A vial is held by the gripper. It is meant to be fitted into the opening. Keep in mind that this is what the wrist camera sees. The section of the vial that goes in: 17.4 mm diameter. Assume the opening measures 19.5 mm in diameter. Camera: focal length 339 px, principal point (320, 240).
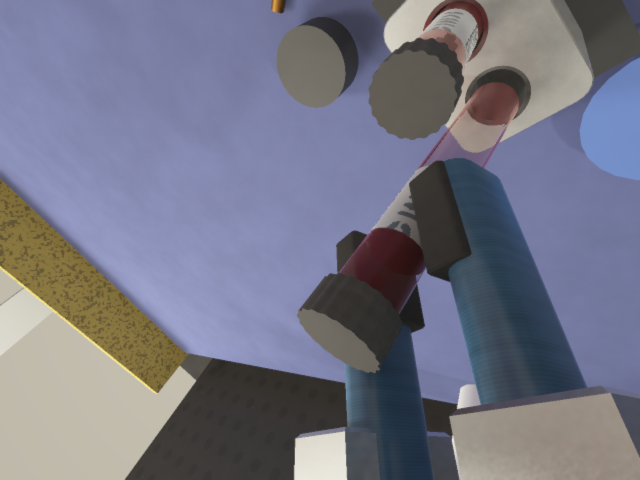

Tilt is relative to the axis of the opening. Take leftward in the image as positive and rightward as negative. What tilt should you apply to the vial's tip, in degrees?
10°
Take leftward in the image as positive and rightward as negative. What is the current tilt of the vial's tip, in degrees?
-10°
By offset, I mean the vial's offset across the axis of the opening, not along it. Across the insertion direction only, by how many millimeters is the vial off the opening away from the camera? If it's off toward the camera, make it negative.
+2 mm
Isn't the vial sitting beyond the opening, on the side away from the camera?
Yes
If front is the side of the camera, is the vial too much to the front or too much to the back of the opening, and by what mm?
Too much to the back, 2 mm.
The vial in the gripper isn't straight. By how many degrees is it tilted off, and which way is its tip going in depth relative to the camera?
6°, tip toward the camera
